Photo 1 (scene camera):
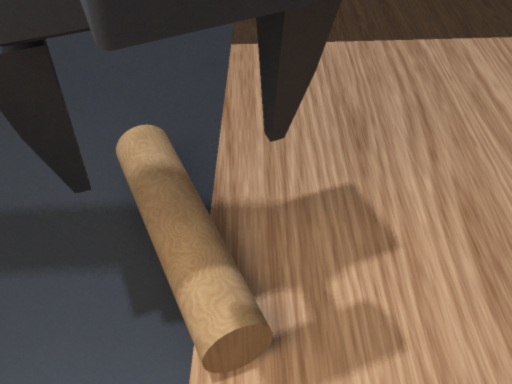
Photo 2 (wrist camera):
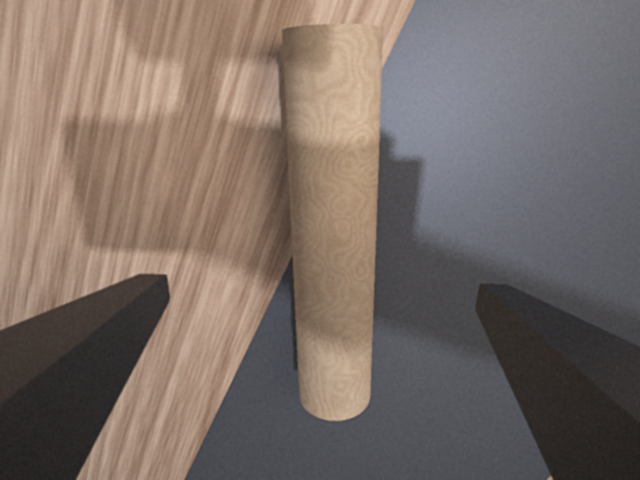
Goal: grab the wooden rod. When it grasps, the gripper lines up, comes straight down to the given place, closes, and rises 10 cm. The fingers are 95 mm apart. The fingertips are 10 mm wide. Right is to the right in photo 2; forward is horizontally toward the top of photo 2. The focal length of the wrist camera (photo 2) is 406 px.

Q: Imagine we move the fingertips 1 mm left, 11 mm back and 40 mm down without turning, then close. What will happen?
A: The fingers miss it, and close on air.

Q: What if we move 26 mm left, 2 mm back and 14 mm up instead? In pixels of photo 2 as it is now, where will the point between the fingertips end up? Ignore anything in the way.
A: [229, 323]

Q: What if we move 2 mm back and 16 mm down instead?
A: [323, 274]

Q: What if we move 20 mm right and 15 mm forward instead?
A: [392, 246]

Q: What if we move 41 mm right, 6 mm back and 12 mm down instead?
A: [442, 291]
